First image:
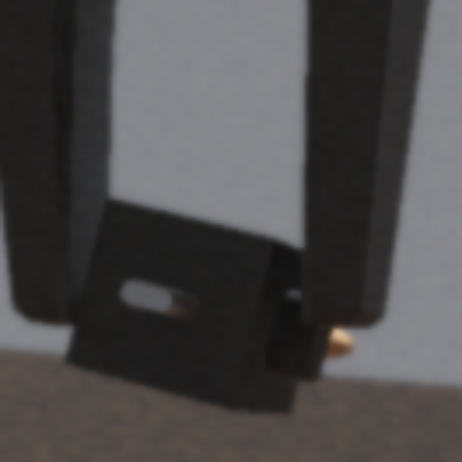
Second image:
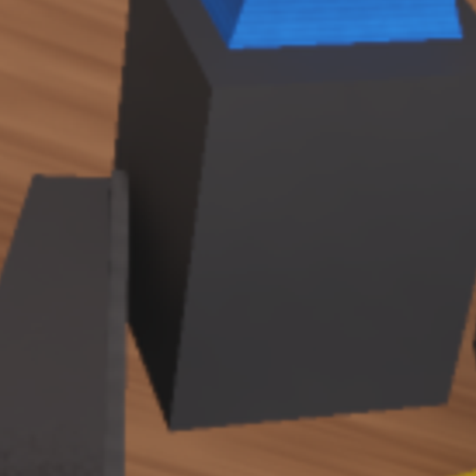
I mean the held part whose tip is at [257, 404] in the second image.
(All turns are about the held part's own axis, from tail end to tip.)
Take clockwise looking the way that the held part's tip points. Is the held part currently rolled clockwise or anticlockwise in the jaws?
anticlockwise

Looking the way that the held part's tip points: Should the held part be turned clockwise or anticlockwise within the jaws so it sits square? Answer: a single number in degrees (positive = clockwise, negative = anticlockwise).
+14

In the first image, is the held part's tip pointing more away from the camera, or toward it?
toward
